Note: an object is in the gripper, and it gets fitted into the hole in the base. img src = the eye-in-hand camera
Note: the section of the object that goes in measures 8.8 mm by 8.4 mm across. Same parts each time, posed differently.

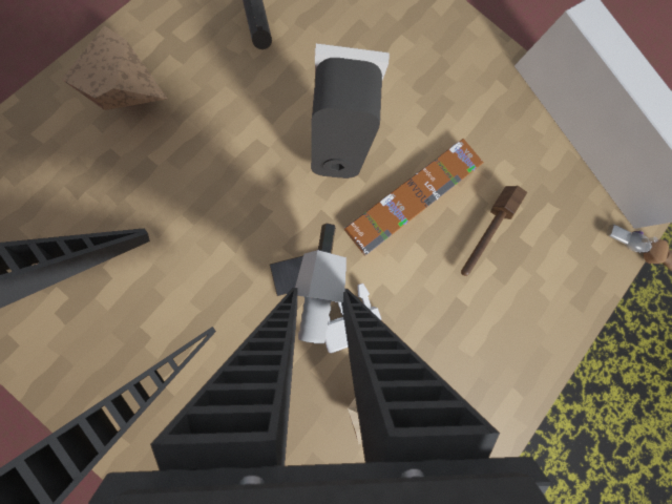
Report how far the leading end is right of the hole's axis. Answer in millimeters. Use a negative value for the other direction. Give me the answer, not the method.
-2.3
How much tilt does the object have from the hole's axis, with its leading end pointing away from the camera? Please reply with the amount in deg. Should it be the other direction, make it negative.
4
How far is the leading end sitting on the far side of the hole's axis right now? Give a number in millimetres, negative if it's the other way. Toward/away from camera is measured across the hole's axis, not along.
-0.4
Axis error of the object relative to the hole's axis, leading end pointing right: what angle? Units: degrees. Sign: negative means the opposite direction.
4
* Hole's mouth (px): (337, 167)
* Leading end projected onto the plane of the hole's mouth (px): (333, 166)

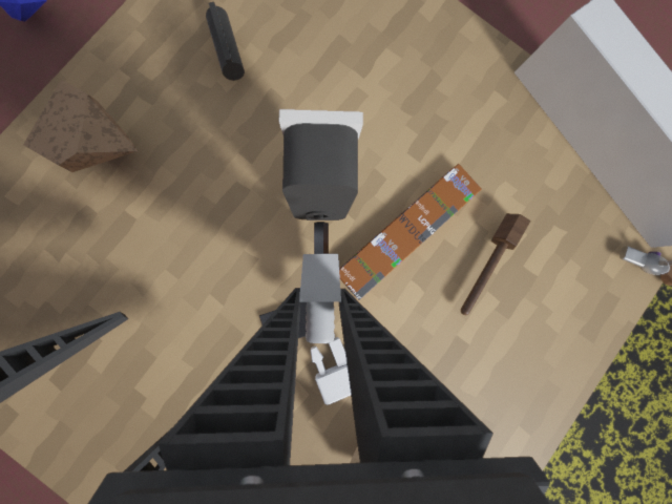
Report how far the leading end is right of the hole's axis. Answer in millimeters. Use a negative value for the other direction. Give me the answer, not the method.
0.0
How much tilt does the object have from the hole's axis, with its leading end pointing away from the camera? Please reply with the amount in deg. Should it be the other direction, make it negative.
0
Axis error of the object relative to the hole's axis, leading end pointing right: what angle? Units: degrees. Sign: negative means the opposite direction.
0
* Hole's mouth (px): (320, 216)
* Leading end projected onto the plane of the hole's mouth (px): (320, 216)

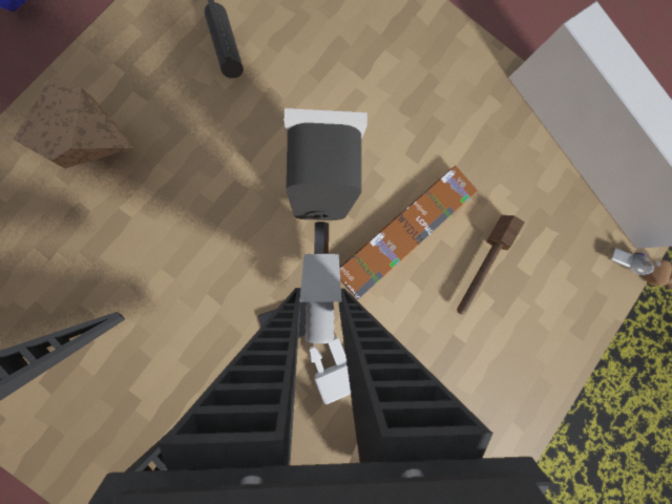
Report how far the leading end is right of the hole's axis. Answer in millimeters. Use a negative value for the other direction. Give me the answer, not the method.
0.0
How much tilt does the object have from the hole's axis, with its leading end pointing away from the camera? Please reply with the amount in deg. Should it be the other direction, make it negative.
0
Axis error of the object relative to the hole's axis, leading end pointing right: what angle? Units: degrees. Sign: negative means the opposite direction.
0
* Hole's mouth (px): (321, 216)
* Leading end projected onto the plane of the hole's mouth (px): (321, 216)

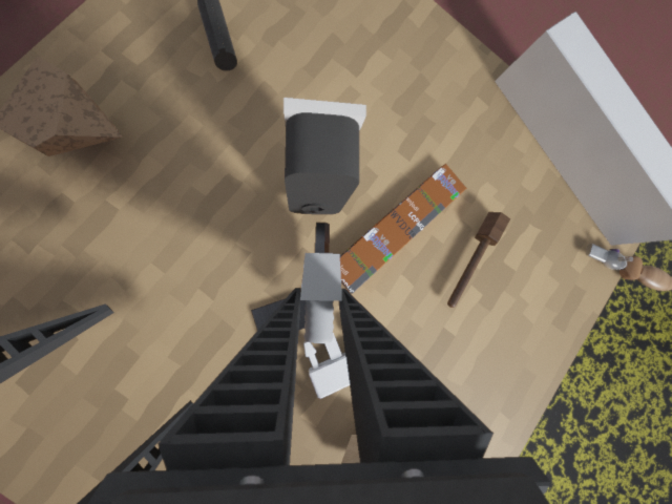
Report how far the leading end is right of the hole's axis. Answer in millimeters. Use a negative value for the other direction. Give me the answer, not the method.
3.3
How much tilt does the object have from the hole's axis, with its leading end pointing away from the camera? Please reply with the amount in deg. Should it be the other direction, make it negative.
2
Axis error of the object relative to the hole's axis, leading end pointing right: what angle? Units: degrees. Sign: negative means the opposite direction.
1
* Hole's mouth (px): (316, 209)
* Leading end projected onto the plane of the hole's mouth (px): (322, 210)

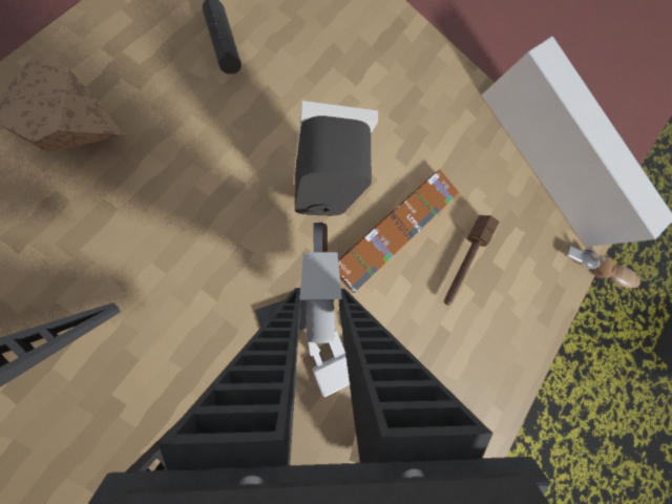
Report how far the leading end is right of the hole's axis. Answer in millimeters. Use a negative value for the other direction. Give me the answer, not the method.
-1.8
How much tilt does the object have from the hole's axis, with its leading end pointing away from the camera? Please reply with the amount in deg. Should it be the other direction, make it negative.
3
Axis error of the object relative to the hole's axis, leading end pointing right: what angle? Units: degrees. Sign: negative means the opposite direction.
-1
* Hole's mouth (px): (322, 210)
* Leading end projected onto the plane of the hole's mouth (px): (319, 209)

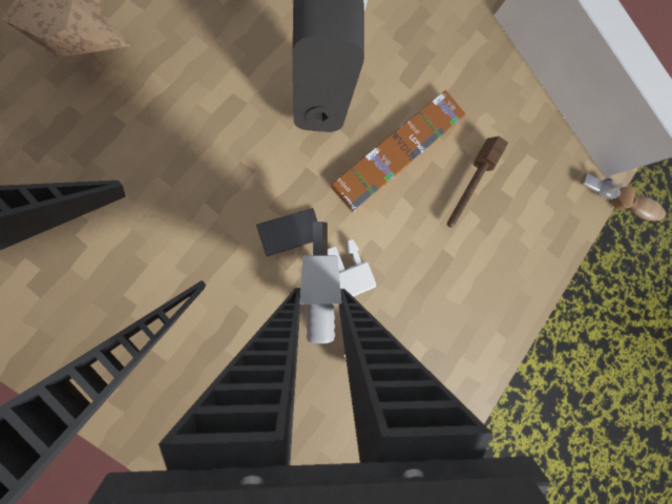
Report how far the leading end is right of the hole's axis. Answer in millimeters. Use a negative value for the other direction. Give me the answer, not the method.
0.1
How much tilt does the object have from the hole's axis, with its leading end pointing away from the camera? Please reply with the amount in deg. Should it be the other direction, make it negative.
-6
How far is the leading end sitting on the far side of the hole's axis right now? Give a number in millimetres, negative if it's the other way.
-4.7
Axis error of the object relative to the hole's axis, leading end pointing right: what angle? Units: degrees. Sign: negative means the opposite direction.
-1
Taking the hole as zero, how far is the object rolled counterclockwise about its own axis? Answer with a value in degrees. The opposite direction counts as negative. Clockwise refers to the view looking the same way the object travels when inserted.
3
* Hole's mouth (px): (320, 117)
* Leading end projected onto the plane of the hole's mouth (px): (320, 112)
